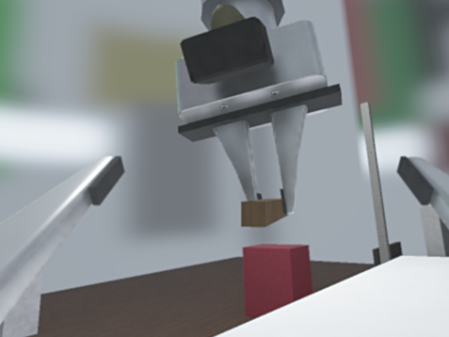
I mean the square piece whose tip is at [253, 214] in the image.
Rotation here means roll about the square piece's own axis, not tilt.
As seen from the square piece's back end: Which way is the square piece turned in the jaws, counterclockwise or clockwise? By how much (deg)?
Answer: Counterclockwise, 10 deg

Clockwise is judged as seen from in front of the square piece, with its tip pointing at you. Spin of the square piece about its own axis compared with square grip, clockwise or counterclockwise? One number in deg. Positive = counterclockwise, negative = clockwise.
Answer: -10

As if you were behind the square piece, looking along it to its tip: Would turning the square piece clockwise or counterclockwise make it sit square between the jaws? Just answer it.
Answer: Clockwise
